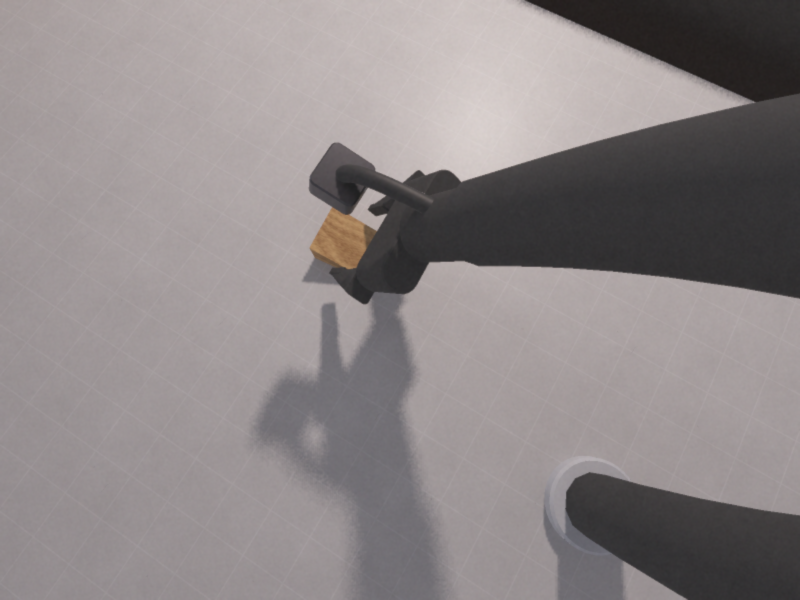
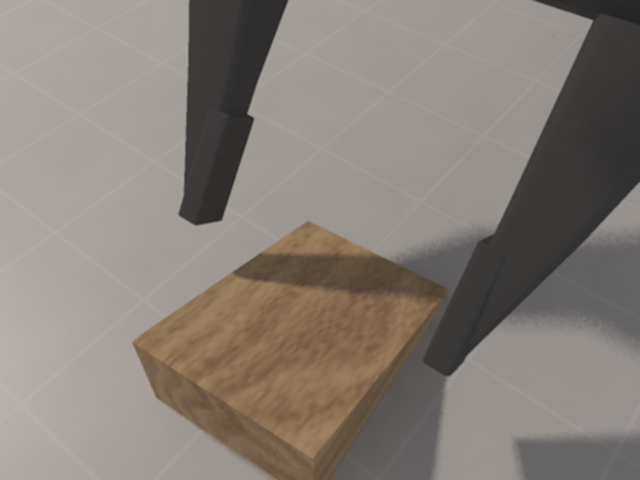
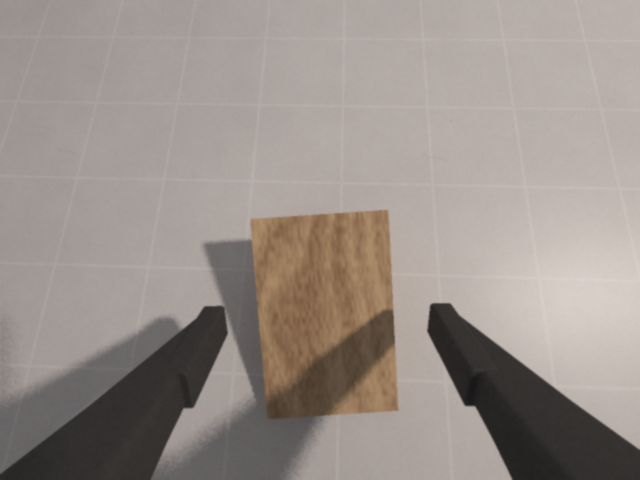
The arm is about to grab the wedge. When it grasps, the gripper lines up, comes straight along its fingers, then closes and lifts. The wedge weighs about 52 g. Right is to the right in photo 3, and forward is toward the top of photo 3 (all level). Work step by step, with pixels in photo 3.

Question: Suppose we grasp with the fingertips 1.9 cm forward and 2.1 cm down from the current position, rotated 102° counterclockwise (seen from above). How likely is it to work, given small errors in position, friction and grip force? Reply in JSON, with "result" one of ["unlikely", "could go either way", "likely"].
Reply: Open fingertips: (308, 201) and (345, 365)
Their height above the table: 1.1 cm
Way in: a finger hits the wedge at (361, 364).
Answer: {"result": "unlikely"}
